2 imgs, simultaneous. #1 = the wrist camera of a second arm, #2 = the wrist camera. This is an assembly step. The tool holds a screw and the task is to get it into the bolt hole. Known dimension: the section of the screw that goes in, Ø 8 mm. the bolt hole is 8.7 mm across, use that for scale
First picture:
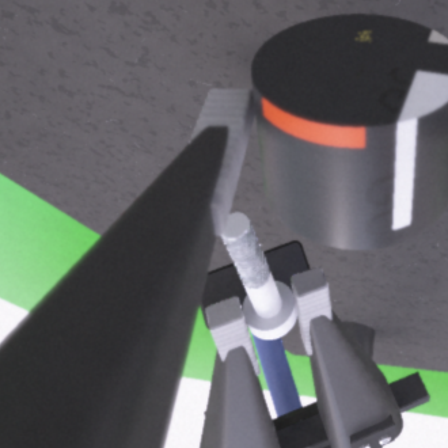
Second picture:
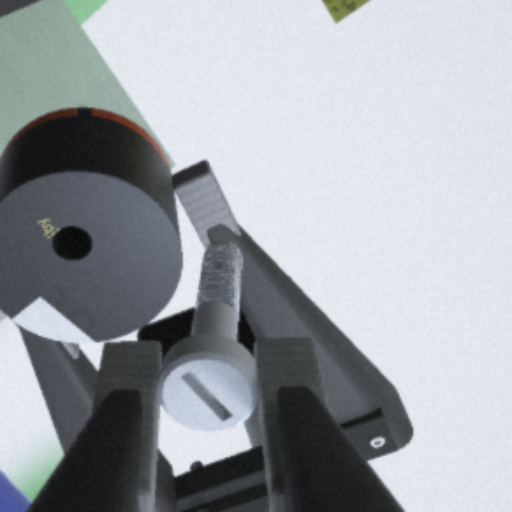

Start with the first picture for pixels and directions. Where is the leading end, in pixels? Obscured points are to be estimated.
(234, 225)

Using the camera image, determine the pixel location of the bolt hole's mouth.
(353, 161)

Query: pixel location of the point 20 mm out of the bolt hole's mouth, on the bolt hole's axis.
(354, 219)

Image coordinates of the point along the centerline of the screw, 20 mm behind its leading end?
(252, 268)

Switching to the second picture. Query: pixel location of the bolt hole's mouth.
(72, 243)

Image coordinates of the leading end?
(222, 257)

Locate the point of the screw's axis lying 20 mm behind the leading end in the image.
(216, 309)

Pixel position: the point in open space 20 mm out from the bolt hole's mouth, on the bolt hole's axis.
(68, 298)

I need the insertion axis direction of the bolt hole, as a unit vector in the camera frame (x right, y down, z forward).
[-0.04, -0.62, 0.79]

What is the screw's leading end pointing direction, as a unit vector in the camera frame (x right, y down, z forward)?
[0.12, -0.54, 0.84]

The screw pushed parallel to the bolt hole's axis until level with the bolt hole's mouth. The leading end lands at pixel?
(216, 228)

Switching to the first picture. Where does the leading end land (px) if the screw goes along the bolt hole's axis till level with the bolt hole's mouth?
(229, 190)

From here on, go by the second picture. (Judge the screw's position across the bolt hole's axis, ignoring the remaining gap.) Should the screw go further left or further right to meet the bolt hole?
left

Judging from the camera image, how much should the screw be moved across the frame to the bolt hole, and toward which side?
31 mm toward the left

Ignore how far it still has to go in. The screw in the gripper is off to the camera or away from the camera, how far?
To the camera, 2 mm.

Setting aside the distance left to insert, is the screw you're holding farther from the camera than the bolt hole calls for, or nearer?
Nearer

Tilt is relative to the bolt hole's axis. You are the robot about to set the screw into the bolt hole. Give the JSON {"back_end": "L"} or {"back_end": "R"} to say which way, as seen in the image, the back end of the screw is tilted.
{"back_end": "L"}

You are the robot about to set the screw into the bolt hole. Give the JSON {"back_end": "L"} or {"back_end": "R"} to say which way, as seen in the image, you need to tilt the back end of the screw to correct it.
{"back_end": "R"}

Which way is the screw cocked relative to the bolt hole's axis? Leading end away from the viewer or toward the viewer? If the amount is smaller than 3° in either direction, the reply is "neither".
Away

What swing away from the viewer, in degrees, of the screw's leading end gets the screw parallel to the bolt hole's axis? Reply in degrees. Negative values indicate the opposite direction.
-6

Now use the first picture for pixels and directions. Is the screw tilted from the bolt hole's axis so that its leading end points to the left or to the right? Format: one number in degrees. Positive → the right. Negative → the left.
-8

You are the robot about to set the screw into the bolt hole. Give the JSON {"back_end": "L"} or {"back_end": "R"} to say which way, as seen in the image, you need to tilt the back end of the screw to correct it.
{"back_end": "L"}
